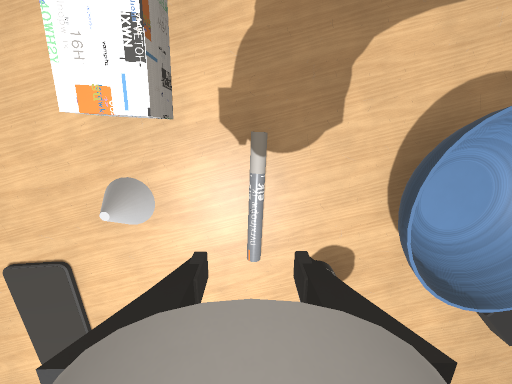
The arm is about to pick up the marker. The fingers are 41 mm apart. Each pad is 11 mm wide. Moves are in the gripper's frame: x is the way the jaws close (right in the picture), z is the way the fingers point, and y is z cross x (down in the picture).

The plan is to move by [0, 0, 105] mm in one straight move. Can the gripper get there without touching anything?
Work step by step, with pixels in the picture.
Path of the gripper's tip: [251, 264] to [251, 198]
Height above the table: 138 mm to 33 mm
Nothing is in the way.
Answer: Yes.

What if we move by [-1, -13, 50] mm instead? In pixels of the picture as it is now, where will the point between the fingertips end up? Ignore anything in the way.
[249, 204]

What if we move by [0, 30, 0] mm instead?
[251, 314]
